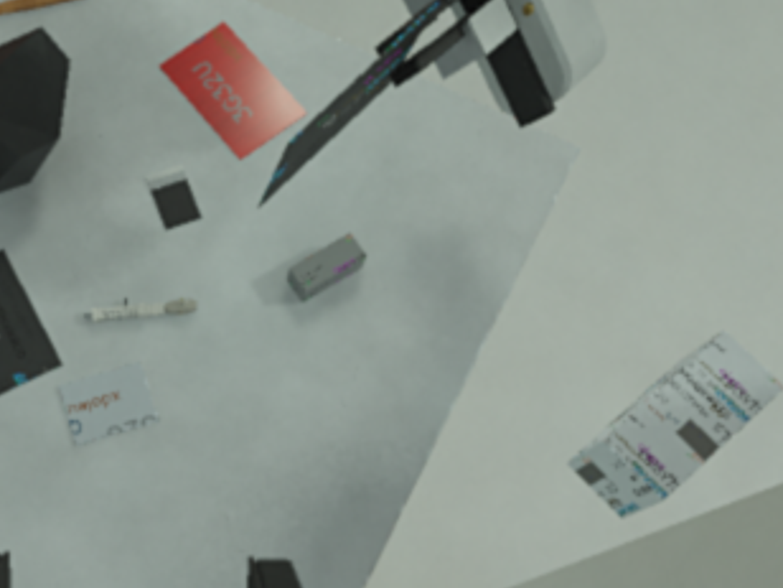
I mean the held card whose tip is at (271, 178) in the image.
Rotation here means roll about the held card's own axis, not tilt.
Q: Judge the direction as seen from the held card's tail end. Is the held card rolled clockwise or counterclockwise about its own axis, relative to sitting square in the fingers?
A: clockwise

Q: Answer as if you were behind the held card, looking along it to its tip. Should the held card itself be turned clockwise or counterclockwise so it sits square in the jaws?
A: counterclockwise

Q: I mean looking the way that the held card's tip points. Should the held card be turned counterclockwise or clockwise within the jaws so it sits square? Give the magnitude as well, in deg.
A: counterclockwise, 18 degrees
